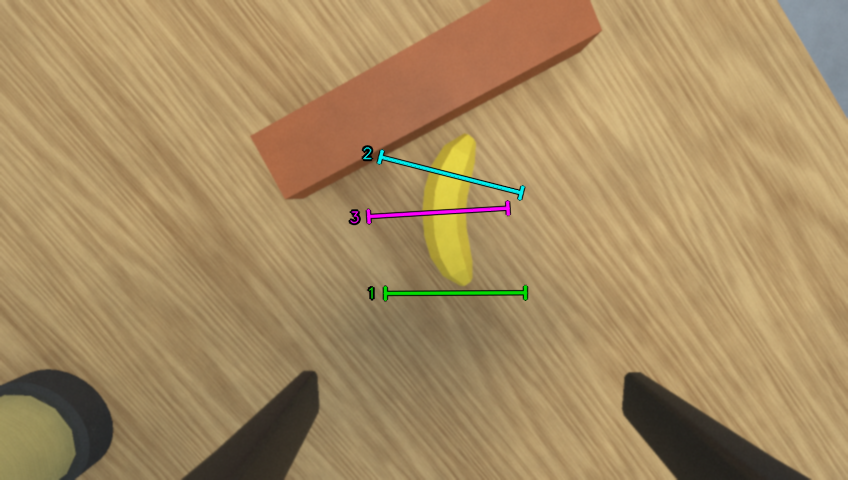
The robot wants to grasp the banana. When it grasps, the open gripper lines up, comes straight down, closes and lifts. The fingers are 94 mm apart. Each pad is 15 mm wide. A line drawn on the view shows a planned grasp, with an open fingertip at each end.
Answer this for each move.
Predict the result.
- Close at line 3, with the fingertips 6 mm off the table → It's held firmly, and lifts cleanly.
